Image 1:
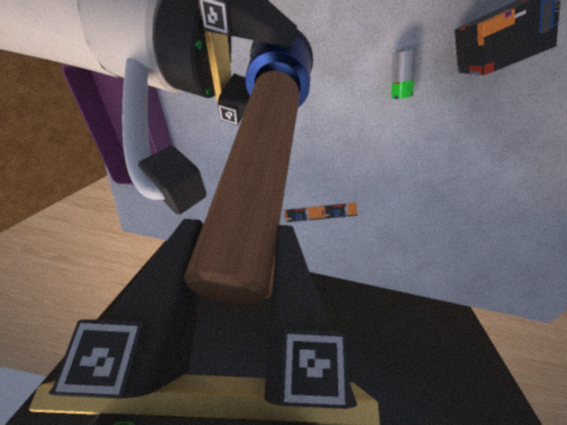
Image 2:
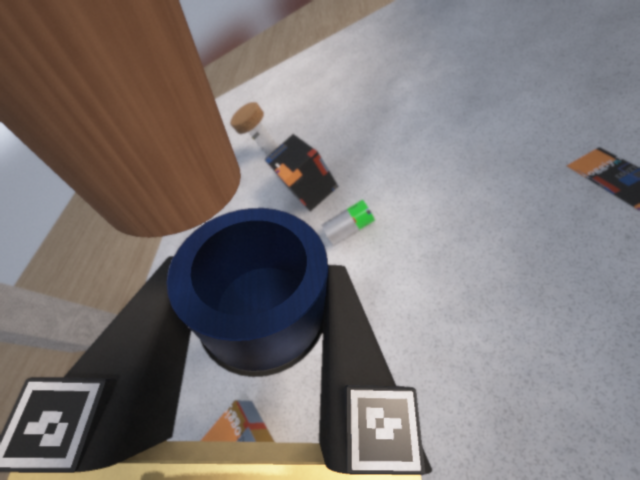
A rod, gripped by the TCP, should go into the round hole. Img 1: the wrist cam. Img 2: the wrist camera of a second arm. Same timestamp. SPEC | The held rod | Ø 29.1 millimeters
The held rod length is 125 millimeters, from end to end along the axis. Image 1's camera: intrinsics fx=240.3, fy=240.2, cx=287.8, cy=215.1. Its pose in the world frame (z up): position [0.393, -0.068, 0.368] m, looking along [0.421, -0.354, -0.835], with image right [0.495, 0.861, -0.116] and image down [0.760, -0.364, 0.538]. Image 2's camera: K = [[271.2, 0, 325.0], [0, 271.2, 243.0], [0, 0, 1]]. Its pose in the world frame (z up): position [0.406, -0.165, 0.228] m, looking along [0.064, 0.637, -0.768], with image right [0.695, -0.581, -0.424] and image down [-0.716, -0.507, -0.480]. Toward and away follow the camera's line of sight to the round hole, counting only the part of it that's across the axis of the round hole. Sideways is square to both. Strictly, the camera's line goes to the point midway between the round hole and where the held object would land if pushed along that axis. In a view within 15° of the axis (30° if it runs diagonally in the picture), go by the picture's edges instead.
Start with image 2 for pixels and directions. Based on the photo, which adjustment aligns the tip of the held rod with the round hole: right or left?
Right

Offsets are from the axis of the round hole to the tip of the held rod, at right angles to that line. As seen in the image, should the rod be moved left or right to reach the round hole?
Right

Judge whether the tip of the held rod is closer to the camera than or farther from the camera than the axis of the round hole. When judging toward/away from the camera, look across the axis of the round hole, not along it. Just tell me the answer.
Farther

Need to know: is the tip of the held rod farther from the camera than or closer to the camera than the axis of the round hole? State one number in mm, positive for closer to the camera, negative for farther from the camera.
-7
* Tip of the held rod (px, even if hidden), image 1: [276, 93]
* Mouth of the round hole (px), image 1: [277, 86]
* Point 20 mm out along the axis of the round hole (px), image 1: [274, 104]
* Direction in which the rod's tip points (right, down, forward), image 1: [0.12, -0.83, 0.55]
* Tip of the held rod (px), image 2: [179, 191]
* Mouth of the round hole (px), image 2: [250, 261]
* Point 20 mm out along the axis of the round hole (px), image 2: [236, 215]
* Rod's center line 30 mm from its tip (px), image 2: [75, 31]
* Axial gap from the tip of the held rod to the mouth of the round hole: 26 mm
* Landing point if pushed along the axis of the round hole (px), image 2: [211, 256]
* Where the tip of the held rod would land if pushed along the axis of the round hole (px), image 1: [280, 69]
